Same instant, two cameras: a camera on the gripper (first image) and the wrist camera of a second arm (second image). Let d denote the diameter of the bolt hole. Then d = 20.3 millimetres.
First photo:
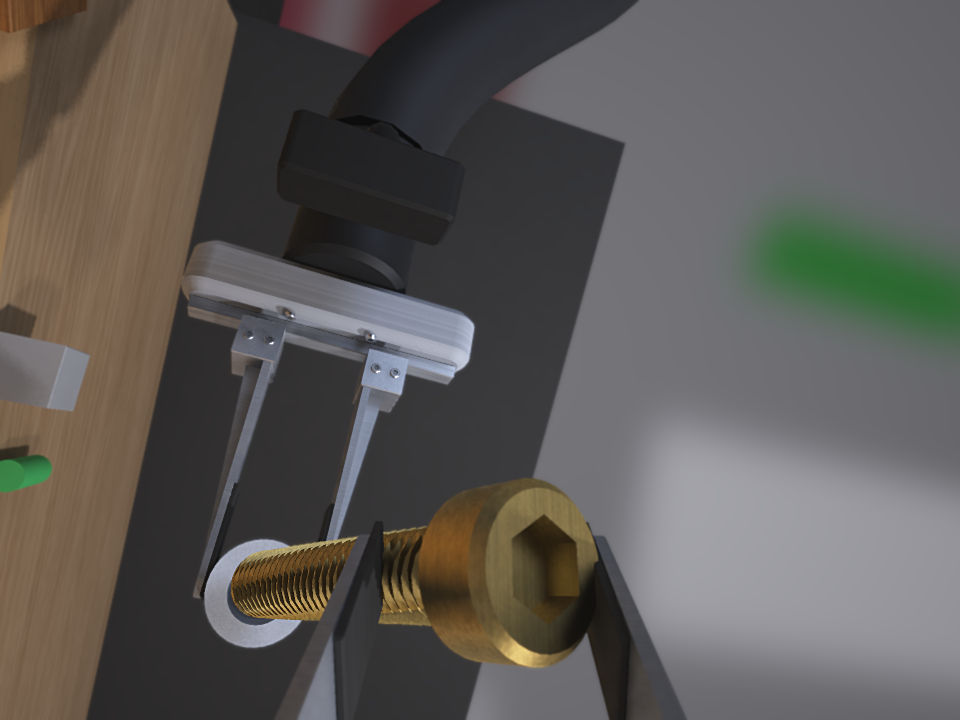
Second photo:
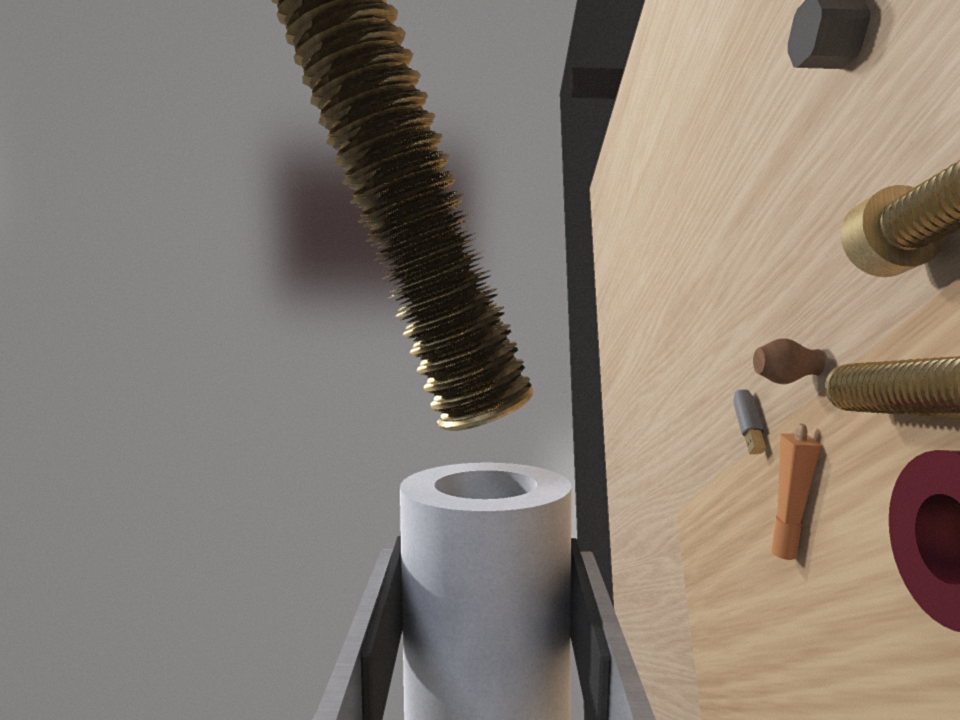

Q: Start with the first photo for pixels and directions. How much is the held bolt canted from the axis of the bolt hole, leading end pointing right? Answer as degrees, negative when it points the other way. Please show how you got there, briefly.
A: Leading end at [261, 584]
50 mm back along its center line: [337, 579]
If it were straight, that would be at [265, 585]
The difference has a component of 72.3 px right
At about 4.16 px/mm, that's 72.3 / 4.16 = 17.4 mm
Its rear end leans asin(17.4 / 50) = 20° that way, so its leading end points left
Answer: -20
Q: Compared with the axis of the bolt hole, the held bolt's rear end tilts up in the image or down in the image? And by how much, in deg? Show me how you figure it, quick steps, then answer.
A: Leading end at [261, 584]
50 mm back along its center line: [337, 579]
If it were straight, that would be at [265, 585]
The difference has a component of 5.3 px up in the image
At about 4.29 px/mm, that's 5.3 / 4.29 = 1.2 mm
Its rear end leans asin(1.2 / 50) = 1° that way, so its leading end points down in the image
Answer: up, 1°
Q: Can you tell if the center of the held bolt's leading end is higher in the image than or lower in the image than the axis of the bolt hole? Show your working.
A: Leading end at [261, 584], bolt hole at [259, 592]
Gap along the axis ≈ 15.0 mm
Pushed straight in, it lands at [260, 583]
Its miss has a component of 8.4 px up in the image
Scale that way ≈ 3.23 px/mm
Offset = 8.4 / 3.23 = 2.6 mm
Answer: higher
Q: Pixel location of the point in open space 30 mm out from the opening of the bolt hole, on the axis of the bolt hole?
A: [261, 593]
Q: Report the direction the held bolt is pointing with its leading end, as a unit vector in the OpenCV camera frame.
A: [-0.63, 0.27, 0.73]
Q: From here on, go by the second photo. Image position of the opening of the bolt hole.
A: [485, 483]
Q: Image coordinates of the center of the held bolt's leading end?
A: [487, 410]
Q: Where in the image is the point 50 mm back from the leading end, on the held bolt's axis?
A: [391, 155]
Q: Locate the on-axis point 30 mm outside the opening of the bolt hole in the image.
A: [484, 331]
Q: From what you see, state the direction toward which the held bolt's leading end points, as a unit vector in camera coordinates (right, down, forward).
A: [0.35, 0.92, 0.16]
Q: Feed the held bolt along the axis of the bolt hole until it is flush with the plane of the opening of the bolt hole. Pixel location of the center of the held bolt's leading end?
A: [487, 487]
